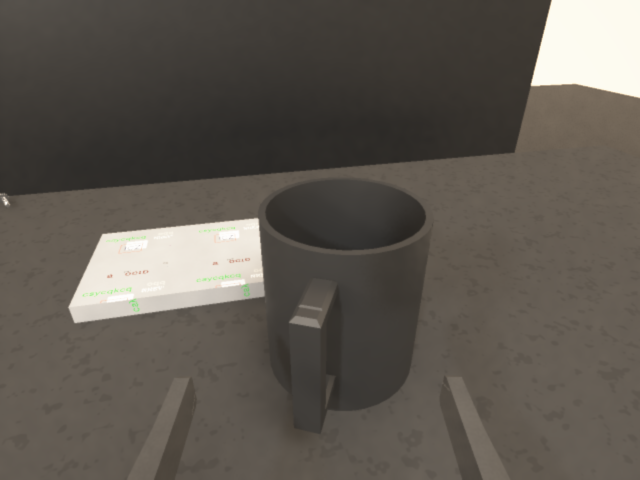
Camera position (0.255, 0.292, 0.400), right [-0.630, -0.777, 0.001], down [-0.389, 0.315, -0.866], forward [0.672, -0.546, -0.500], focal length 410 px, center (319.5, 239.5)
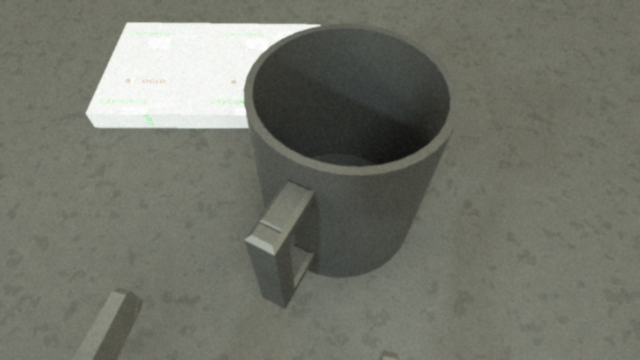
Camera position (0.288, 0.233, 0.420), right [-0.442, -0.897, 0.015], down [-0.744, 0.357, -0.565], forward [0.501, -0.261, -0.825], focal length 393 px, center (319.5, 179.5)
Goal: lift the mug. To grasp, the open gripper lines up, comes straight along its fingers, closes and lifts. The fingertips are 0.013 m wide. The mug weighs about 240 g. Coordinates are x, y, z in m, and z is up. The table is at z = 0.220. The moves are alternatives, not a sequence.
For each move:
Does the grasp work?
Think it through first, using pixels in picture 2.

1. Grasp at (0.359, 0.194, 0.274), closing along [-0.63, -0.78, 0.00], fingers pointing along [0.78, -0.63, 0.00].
Open fingertips: (234, 198) and (416, 235)
Their height above the table: 0.054 m
Way in: clear.
The fingers overlap it by 0.032 m from their tips.
Width at the pads: 0.042 m
Once gripped, the pads press on it head-on.
Weight: about 240 g
Center of mass: (337, 177)
The pads can hold that.
Answer: Yes

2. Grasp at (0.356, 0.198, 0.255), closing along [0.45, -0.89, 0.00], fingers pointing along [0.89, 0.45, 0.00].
Open fingertips: (258, 315) and (364, 187)
Their height above the table: 0.035 m
Way in: a finger hits the mug at (414, 211).
Answer: No

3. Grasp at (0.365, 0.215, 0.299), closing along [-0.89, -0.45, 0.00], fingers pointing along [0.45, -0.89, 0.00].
Open fingertips: (192, 142) and (357, 253)
Their height above the table: 0.079 m
Way in: clear.
The fingers overlap it by 0.019 m from their tips.
Width at the pads: 0.011 m
Once gripped, the pads press on it head-on.
Weight: about 240 g
Center of mass: (337, 177)
The pads can hold that.
Answer: Yes

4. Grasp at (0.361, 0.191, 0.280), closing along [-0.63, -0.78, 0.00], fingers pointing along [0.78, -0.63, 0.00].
Open fingertips: (238, 186) and (424, 223)
Their height above the table: 0.060 m
Way in: clear.
The fingers overlap it by 0.035 m from their tips.
Width at the pads: 0.022 m
Once gripped, the pads press on it head-on.
Weight: about 240 g
Center of mass: (337, 177)
The pads can hold that.
Answer: Yes

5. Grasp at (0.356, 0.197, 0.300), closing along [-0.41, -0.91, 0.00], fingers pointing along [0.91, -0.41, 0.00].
Open fingertips: (211, 193) and (428, 189)
Their height above the table: 0.080 m
Way in: clear.
The fingers overlap it by 0.024 m from their tips.
Width at the pads: 0.052 m
Once gripped, the pads press on it head-on.
Weight: about 240 g
Center of mass: (337, 177)
The pads can hold that.
Answer: Yes

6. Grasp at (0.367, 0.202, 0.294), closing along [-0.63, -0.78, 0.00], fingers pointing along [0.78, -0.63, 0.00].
Open fingertips: (201, 164) and (399, 203)
Their height above the table: 0.074 m
Way in: clear.
The fingers overlap it by 0.033 m from their tips.
Width at the pads: 0.043 m
Once gripped, the pads press on it head-on.
Weight: about 240 g
Center of mass: (337, 177)
The pads can hold that.
Answer: Yes
